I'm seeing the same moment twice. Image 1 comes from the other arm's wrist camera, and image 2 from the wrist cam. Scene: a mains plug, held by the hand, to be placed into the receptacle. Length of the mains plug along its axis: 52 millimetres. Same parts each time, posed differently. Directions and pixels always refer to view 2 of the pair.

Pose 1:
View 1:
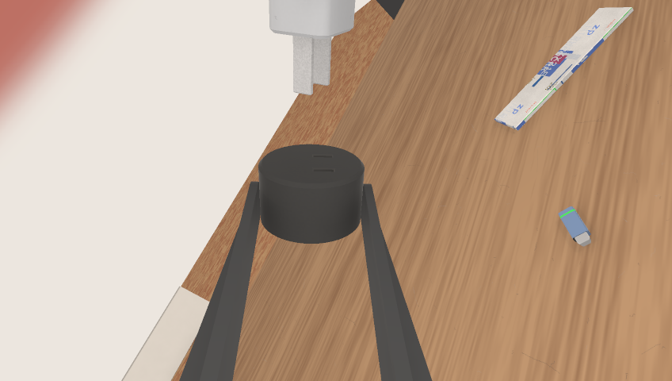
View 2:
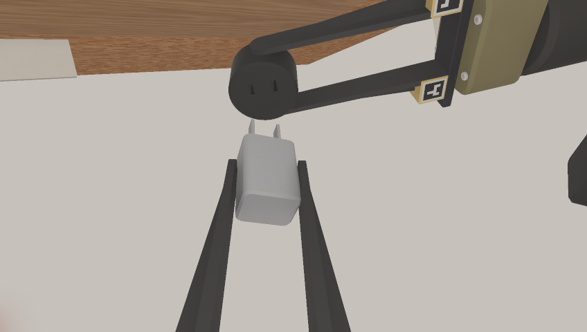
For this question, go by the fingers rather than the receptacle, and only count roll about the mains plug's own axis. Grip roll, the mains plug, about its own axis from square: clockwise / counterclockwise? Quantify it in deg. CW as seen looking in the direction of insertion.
clockwise, 14.5°

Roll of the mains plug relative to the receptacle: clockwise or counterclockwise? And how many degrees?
clockwise, 26.6°

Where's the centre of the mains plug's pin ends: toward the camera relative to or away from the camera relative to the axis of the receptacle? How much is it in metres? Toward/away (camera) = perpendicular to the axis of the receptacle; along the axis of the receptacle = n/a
away, 0.0043 m

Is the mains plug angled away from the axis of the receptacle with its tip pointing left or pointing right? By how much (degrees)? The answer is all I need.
left, 2.9°

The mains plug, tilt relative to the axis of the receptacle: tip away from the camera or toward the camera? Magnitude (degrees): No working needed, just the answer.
away, 0.9°
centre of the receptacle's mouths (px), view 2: (262,88)

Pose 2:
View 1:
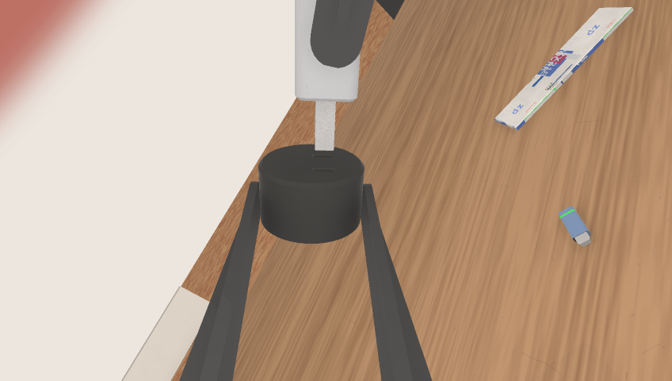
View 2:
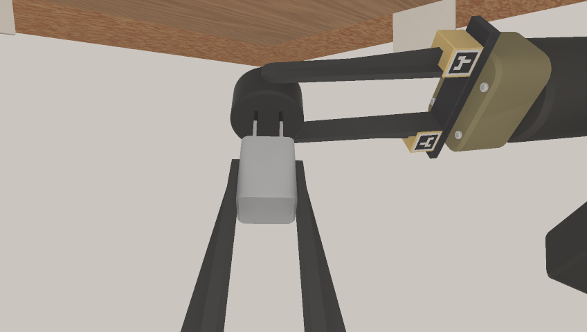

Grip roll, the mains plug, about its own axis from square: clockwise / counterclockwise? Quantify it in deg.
0.0°

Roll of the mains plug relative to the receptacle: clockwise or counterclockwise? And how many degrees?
0.0°

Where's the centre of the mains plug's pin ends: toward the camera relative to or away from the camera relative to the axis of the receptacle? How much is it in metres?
0.0000 m

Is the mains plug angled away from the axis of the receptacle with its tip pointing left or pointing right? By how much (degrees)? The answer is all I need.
0.0°

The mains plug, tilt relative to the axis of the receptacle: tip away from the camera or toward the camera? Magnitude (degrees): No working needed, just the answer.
0.0°
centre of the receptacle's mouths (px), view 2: (268,116)

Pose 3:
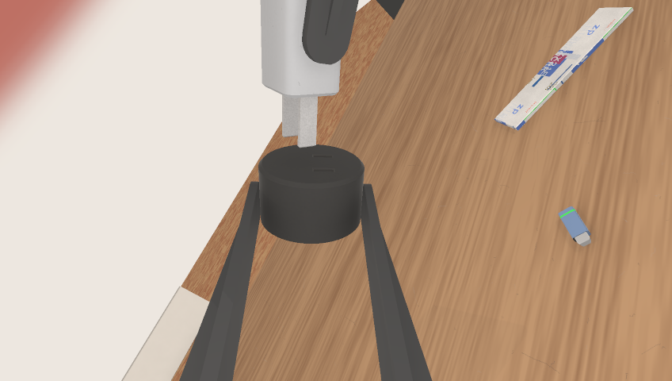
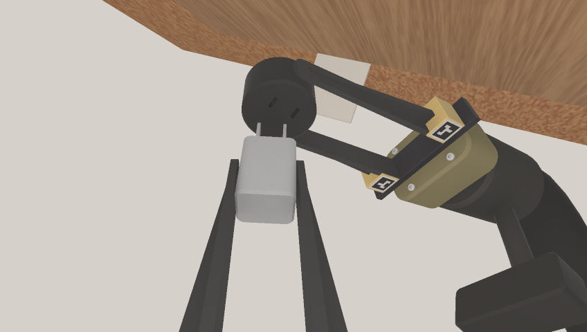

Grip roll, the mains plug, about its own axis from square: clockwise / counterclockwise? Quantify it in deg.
clockwise, 0.1°

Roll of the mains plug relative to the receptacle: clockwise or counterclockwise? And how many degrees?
counterclockwise, 27.9°

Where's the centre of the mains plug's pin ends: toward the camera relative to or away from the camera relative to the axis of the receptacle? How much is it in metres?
away, 0.0069 m

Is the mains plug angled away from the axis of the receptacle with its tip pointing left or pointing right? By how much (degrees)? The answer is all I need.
right, 1.7°

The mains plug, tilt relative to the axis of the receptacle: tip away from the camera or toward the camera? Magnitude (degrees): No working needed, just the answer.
away, 1.9°
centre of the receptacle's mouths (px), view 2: (284,108)

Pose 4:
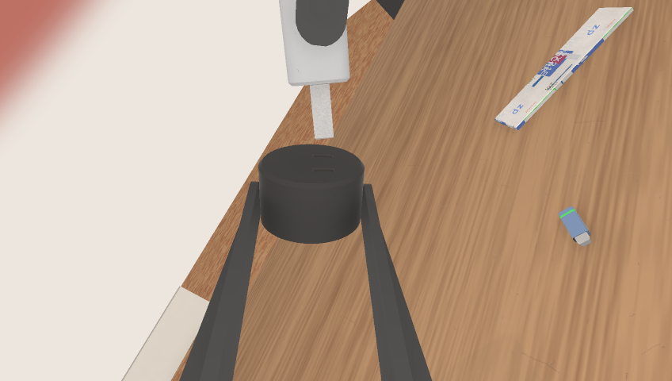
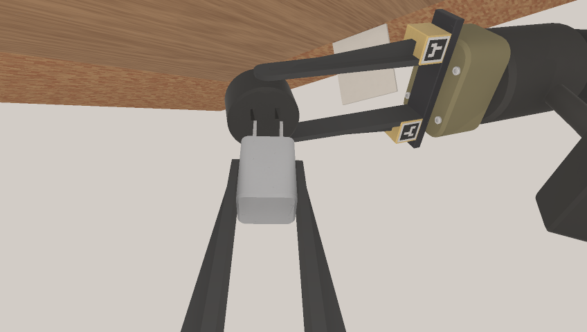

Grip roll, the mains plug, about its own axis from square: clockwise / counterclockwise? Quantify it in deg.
0.0°

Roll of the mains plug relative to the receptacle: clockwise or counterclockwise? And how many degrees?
0.0°

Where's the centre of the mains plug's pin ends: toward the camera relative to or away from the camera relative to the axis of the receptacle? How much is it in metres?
0.0000 m

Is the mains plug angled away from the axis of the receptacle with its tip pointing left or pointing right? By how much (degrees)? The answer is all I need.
right, 10.4°

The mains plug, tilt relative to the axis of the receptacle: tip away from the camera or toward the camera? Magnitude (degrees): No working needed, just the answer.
toward, 4.4°
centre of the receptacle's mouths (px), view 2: (265,114)

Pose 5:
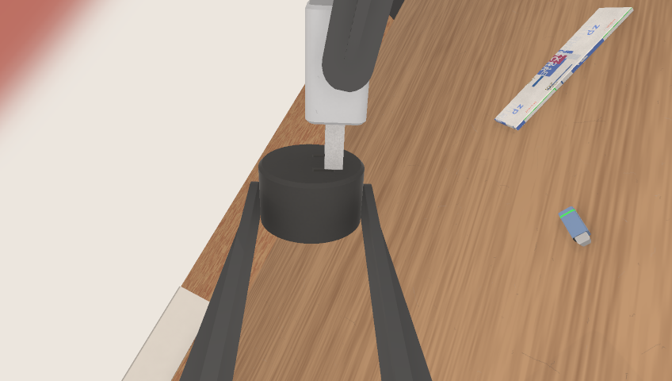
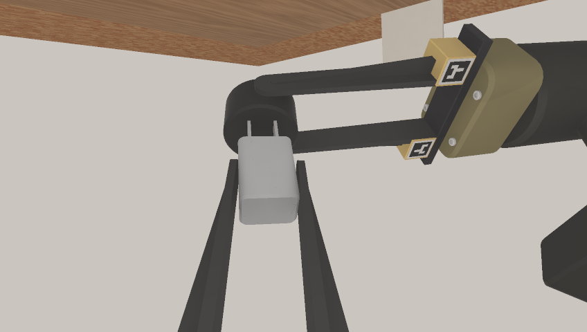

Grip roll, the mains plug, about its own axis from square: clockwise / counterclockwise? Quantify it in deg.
clockwise, 1.7°

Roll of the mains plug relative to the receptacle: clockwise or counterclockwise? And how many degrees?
clockwise, 1.7°

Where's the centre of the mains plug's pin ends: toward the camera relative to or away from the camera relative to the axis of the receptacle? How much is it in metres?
toward, 0.0036 m

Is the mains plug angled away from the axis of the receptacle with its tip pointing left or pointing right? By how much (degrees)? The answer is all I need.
left, 2.6°

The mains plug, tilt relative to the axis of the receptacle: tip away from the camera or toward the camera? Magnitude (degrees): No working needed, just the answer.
toward, 0.4°
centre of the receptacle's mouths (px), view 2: (262,129)
